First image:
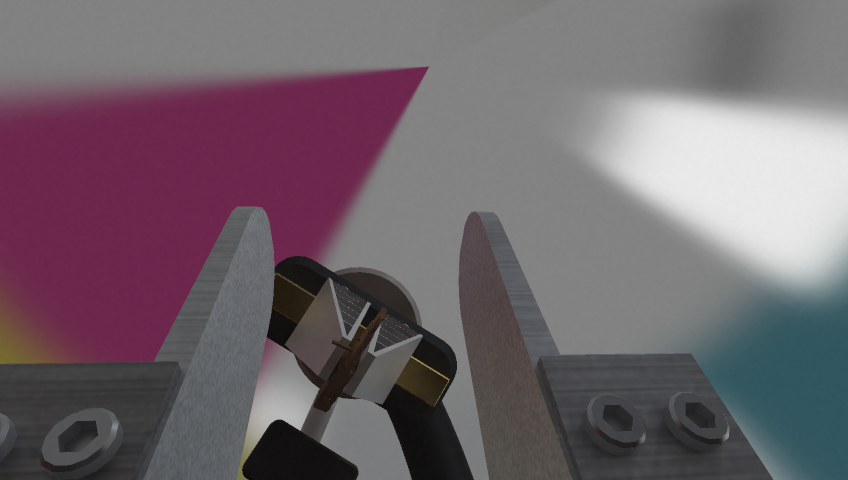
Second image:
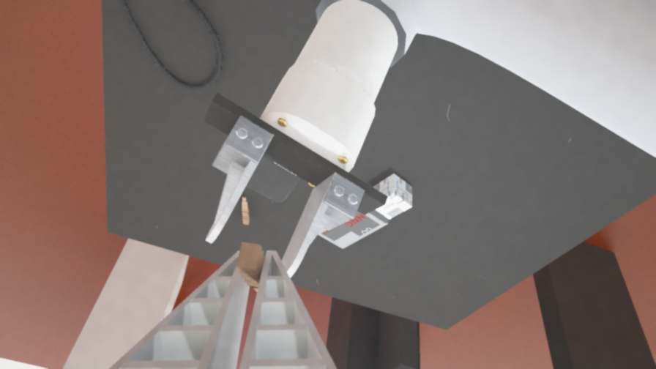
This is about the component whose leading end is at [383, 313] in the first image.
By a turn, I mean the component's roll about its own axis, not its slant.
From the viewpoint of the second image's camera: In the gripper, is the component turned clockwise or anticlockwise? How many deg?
clockwise, 8.8°
